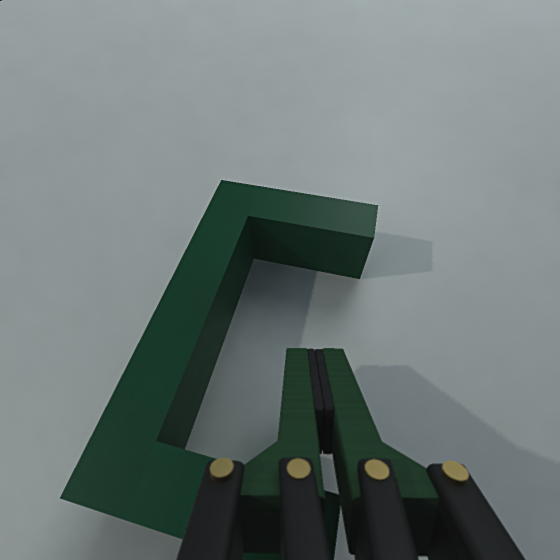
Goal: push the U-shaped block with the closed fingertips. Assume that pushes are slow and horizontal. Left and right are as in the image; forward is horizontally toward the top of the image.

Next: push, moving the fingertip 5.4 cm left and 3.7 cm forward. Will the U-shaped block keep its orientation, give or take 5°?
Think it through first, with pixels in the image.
The push goes from [314, 367] to [180, 282].
In the image, it goes mostly left.
The center of mass is at [235, 328]. Projected to the push's height, it's at [233, 321].
The push's line passes through the center of mass.
Pushing left, through the center of mass, slides it with almost no turn.
Answer: Yes
